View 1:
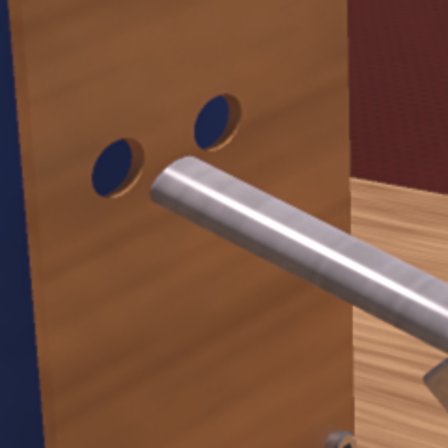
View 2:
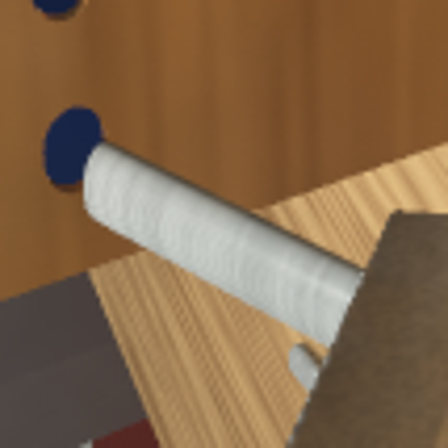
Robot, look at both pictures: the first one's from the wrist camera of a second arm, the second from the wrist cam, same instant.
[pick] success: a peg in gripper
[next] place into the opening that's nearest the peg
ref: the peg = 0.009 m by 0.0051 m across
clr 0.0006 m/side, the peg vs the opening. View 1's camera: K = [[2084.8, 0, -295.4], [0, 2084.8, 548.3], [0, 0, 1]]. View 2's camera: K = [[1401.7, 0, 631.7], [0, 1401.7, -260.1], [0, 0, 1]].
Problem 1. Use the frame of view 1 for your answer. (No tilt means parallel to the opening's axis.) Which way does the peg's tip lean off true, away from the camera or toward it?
Toward

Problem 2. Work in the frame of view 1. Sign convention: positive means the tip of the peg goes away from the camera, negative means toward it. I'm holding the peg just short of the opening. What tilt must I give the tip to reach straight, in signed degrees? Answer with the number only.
9

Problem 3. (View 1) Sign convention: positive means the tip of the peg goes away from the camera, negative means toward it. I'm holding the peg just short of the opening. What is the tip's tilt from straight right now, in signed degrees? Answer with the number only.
-9

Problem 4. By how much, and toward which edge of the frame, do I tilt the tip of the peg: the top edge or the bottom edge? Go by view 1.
20° toward the bottom edge

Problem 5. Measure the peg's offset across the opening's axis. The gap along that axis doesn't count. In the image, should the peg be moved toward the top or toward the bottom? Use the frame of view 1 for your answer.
Top

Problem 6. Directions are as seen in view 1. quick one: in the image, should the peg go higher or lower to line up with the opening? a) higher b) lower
a

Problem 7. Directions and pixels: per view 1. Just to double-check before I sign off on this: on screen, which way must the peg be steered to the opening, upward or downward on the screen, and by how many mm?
Upward, 0.7 mm
